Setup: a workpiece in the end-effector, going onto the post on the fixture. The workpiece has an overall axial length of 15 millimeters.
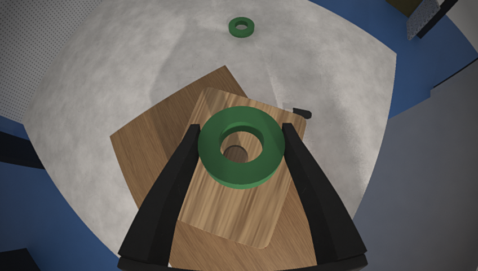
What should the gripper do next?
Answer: Tilt the workpiece's rear end 15.4 deg toward the bottom of the picture, pivoting on its bottom. Shift the workpiece 5.5 mm left and 5.1 mm toward the bottom of the picture. Then push it straight on.
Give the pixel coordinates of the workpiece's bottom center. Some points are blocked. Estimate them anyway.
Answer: (241, 149)
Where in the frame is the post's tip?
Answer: (235, 157)
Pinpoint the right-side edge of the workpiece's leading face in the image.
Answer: (281, 149)
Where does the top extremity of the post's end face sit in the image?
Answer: (235, 146)
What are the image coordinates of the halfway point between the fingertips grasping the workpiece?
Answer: (241, 133)
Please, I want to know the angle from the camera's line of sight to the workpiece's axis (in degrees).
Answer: 24.3 deg
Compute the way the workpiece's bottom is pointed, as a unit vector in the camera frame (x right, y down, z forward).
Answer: [0.02, 0.48, 0.88]
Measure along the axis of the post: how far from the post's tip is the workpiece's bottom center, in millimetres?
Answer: Unclear when looking along the axis: probably 0 to 18 mm. A look from the side would help.
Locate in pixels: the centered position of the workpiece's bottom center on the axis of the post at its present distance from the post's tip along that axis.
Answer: (234, 155)
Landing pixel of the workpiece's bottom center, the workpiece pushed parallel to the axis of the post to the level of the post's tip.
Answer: (241, 151)
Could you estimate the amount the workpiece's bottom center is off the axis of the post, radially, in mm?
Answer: 7.4 mm
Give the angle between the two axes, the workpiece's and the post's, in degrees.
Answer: 15.4 deg
